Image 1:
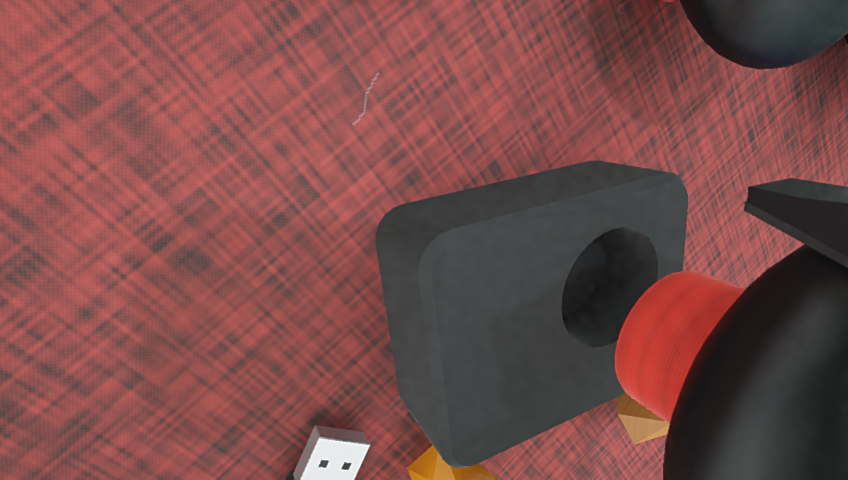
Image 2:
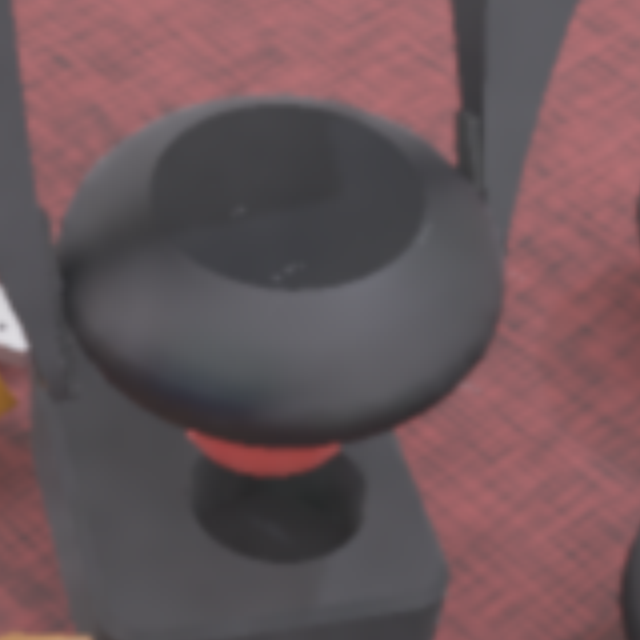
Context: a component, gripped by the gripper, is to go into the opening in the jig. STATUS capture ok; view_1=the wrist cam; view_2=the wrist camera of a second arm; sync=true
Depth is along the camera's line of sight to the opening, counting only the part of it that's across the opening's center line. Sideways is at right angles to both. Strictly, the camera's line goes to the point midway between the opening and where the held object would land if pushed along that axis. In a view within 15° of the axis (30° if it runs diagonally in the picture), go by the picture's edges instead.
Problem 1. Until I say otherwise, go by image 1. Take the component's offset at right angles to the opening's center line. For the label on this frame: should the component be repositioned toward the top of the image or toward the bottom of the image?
Top
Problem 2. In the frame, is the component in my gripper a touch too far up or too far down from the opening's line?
down
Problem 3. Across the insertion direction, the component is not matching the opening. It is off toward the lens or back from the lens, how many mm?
Toward the lens, 0.9 mm.
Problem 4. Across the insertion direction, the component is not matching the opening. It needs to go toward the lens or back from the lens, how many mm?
Back from the lens, 0.9 mm.
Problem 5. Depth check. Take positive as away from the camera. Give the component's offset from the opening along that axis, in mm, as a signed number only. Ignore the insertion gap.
-0.9
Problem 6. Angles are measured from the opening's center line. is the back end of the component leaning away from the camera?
yes
